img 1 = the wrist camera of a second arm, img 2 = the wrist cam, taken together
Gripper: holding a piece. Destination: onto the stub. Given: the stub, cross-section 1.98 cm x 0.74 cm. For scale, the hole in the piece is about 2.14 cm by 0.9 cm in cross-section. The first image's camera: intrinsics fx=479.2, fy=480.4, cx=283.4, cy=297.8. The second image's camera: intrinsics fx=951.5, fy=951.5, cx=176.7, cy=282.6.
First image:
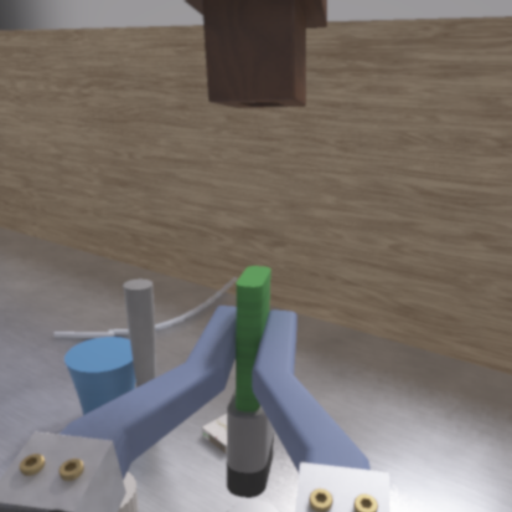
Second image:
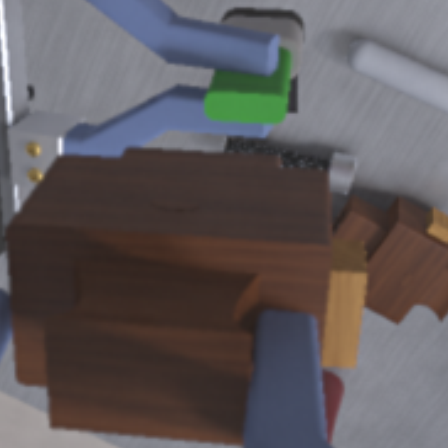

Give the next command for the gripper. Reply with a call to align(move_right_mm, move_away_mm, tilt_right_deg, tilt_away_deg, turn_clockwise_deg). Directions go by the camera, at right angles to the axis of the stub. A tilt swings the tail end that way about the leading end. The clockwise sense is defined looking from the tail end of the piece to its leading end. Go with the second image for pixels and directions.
align(5.0, -3.2, 0, 3, 0)
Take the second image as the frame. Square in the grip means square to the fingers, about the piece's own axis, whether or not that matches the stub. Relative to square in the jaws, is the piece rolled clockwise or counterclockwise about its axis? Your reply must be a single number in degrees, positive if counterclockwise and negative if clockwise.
0
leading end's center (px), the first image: (262, 104)
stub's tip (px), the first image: (254, 275)
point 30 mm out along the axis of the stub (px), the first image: (256, 167)
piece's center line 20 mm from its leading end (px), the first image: (259, 10)
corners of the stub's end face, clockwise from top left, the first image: (248, 265), (272, 267), (261, 287), (234, 285)
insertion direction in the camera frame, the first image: [-0.04, 0.94, 0.34]
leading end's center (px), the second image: (200, 195)
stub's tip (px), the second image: (245, 108)
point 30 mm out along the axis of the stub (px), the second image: (234, 156)
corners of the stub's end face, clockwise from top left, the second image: (204, 91), (287, 95), (285, 125), (203, 120)
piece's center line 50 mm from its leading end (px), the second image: (166, 314)
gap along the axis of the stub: 45.3 mm
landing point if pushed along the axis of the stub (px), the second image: (221, 115)
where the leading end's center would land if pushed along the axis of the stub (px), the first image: (258, 282)
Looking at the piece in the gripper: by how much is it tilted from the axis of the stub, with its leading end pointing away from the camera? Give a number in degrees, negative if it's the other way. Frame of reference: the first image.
-1
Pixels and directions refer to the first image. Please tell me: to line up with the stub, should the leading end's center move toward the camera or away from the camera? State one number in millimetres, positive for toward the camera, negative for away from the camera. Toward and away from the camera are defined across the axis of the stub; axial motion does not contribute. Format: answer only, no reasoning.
-5.8
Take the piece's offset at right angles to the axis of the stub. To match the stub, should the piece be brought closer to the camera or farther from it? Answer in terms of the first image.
Farther
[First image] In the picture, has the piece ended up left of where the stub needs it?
No
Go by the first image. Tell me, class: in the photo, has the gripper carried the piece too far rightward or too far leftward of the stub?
It has carried it too far rightward.
